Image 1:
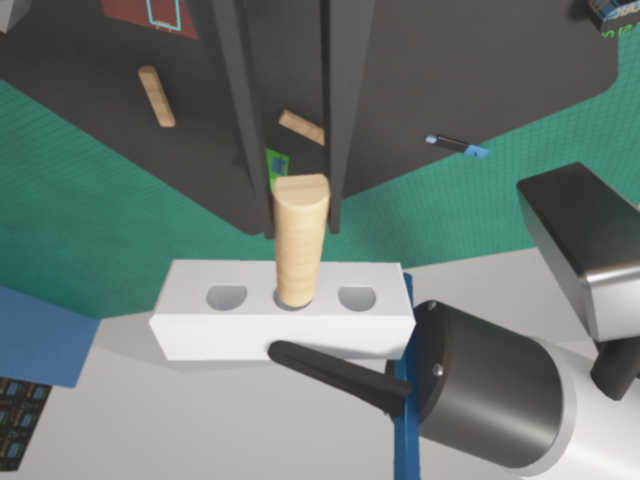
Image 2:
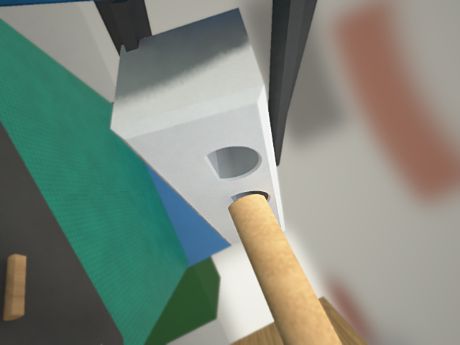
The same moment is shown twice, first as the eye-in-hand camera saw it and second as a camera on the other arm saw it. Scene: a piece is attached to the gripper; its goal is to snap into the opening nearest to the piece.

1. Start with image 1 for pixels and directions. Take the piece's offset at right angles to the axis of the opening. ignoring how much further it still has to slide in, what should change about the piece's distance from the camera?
make it closer
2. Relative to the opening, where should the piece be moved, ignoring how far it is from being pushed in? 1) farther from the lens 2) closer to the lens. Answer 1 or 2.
2
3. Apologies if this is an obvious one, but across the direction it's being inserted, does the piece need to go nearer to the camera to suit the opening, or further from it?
nearer
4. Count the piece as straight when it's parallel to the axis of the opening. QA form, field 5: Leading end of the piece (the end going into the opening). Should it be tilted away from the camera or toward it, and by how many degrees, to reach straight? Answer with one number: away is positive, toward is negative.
-13°
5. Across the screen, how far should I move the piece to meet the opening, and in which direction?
1.4 mm to the left
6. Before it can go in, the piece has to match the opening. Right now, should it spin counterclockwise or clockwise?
clockwise
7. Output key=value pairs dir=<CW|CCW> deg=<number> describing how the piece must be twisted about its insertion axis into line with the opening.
dir=CW deg=10
